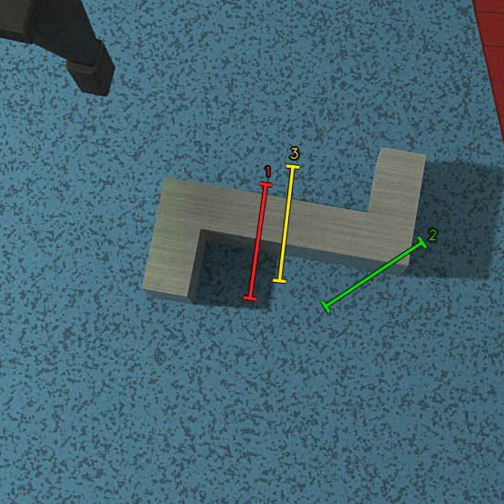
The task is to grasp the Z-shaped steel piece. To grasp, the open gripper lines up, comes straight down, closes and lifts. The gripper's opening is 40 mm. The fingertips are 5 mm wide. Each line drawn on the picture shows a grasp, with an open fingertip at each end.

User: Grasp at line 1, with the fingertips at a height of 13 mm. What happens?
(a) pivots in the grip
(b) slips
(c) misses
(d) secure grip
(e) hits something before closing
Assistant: d
